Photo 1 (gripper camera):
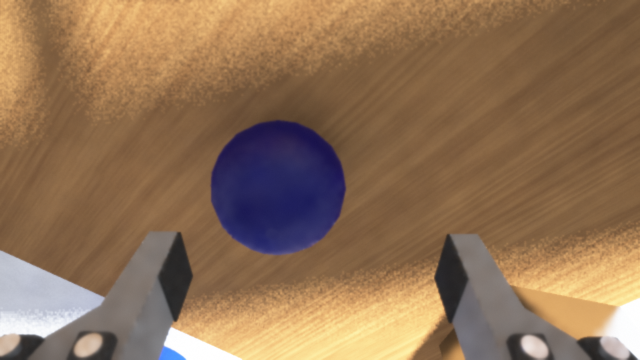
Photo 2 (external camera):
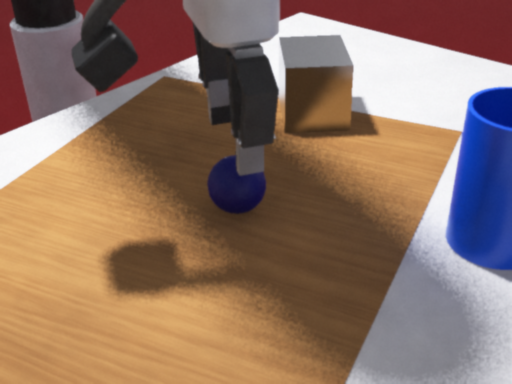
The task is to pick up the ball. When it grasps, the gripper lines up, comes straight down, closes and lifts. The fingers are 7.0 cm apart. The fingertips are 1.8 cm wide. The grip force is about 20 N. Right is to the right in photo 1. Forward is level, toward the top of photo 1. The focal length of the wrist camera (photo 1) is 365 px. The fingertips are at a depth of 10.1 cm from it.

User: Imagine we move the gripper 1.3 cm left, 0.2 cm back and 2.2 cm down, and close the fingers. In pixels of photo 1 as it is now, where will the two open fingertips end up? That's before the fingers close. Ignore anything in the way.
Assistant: (169, 208) and (381, 210)

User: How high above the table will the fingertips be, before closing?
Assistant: 2.7 cm

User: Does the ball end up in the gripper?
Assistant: Yes.

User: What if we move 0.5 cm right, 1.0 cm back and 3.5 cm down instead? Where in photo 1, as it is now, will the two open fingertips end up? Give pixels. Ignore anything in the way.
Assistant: (235, 203) and (423, 205)

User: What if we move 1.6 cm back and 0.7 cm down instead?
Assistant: (205, 272) and (423, 274)

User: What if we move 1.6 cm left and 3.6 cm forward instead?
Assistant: (79, 138) and (399, 142)
